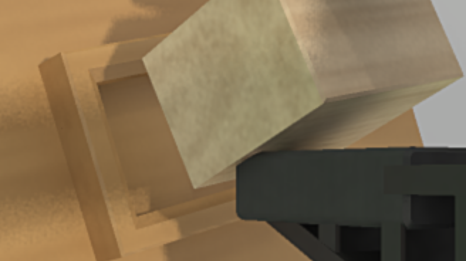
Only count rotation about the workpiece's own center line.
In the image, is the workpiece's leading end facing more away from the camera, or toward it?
away
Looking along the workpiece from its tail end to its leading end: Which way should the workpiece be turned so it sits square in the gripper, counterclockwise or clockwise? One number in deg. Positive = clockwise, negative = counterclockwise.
11.0
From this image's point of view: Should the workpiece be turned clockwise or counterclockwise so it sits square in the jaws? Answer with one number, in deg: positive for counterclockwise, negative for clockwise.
-11.0
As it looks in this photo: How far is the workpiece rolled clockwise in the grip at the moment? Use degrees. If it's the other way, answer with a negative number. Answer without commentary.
-11.0
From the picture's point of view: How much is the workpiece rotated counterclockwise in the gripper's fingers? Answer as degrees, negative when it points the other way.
11.0
